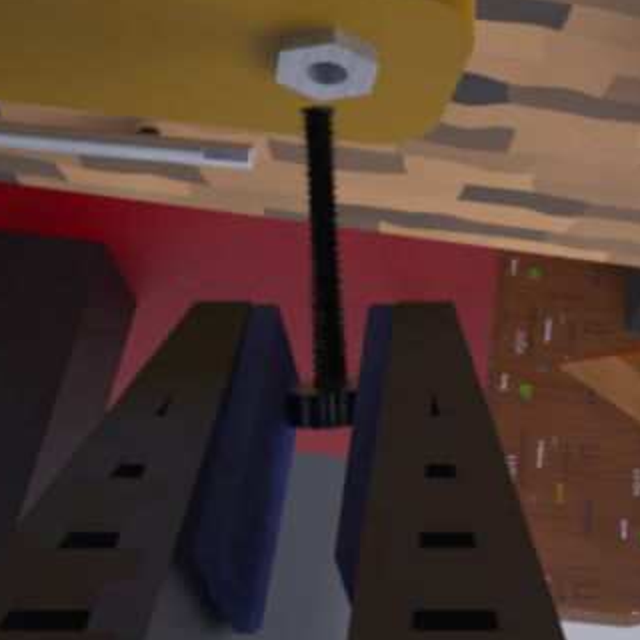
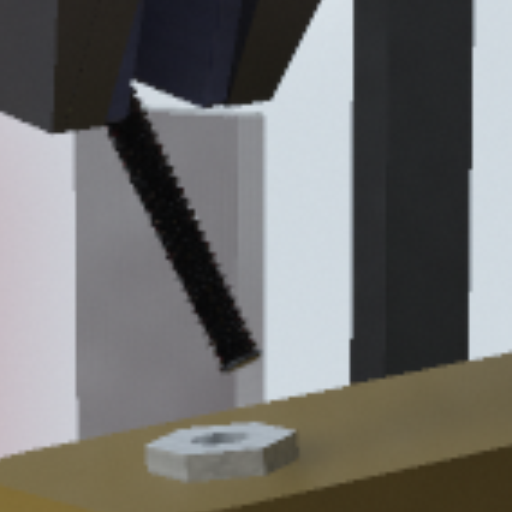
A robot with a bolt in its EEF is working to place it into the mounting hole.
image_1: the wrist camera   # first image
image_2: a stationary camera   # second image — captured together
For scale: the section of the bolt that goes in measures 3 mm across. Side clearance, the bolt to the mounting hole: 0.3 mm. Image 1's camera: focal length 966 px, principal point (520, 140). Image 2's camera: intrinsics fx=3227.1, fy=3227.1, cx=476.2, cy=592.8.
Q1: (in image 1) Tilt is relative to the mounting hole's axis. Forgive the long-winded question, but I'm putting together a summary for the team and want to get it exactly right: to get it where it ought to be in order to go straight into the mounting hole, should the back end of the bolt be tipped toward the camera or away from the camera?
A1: Toward

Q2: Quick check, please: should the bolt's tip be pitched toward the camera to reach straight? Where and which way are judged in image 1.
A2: No

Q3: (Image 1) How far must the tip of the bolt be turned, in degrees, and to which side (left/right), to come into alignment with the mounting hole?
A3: 8 degrees, right

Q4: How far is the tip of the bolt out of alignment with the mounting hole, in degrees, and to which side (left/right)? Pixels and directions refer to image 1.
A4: 8 degrees, left

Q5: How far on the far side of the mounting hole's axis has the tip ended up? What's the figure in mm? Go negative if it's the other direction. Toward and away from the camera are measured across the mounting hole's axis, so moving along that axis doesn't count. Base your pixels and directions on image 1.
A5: -2

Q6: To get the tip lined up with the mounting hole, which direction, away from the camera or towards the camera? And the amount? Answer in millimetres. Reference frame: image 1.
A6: Away, 2 mm

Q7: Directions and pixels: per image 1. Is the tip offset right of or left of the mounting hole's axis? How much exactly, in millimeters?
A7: 0 mm

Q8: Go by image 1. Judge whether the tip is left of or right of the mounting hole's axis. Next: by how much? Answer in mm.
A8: 0 mm
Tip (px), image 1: (317, 107)
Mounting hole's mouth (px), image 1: (326, 73)
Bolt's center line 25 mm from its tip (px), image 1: (332, 417)
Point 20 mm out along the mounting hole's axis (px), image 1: (307, 295)
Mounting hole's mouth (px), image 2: (221, 438)
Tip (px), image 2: (242, 364)
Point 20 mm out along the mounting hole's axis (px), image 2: (191, 115)
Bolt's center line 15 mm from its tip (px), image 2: (136, 144)
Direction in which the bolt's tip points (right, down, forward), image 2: [0.43, 0.90, 0.00]
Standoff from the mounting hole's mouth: 5 mm
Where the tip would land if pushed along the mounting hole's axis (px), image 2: (249, 441)
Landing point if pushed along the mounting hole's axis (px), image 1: (322, 58)
